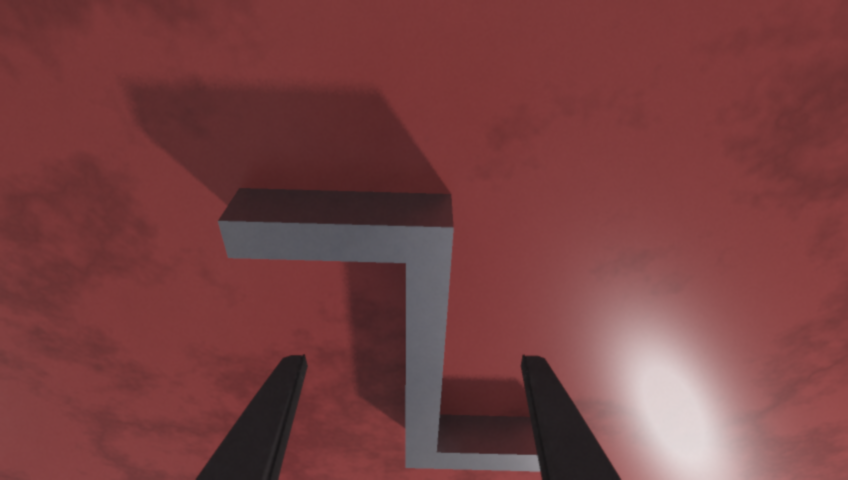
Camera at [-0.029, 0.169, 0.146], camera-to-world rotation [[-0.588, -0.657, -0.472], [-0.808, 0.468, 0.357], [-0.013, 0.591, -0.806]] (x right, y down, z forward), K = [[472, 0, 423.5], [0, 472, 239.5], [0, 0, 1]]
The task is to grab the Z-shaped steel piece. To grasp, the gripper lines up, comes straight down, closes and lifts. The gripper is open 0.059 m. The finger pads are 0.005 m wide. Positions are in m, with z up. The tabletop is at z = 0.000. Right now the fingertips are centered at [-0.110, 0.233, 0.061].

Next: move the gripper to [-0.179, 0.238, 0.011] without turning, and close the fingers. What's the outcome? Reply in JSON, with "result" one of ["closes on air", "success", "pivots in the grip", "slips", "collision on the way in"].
{"result": "collision on the way in"}
